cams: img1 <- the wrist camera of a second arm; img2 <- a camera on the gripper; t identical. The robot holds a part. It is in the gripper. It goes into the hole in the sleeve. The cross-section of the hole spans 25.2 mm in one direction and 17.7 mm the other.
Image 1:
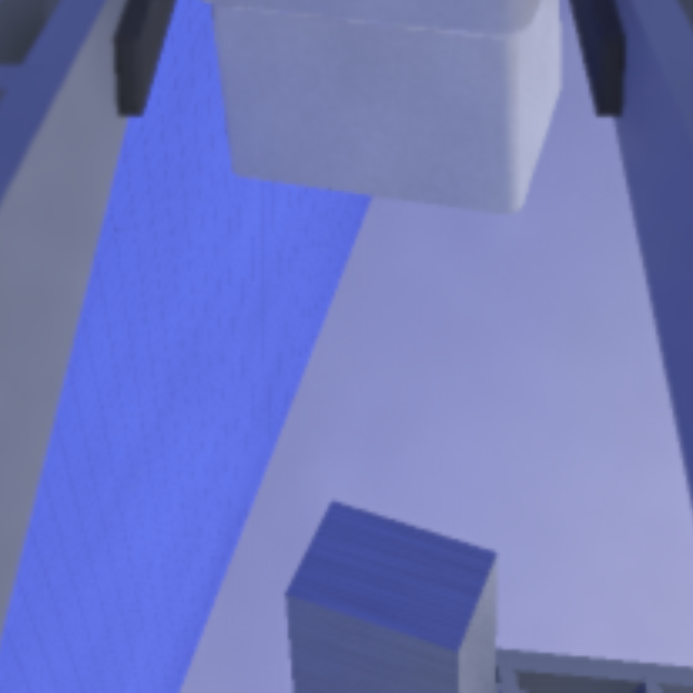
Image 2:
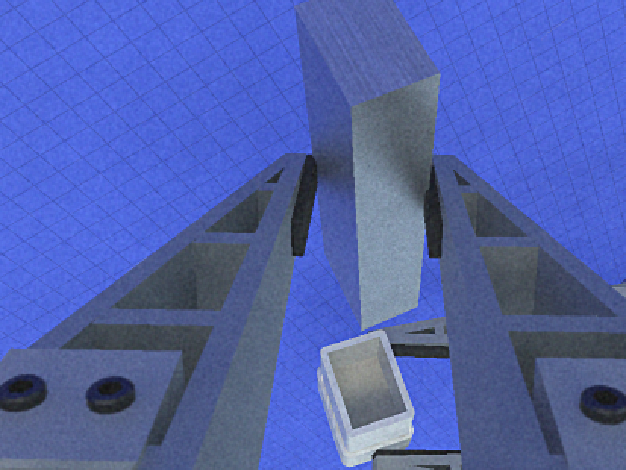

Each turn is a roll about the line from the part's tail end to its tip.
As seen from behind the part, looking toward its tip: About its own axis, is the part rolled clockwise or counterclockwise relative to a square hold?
Counterclockwise
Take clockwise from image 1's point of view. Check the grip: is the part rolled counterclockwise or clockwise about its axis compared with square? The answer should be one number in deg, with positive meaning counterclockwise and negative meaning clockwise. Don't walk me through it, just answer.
-26
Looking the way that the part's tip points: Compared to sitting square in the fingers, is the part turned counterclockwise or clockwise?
Counterclockwise
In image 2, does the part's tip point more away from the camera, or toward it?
Away
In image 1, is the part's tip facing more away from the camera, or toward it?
Toward
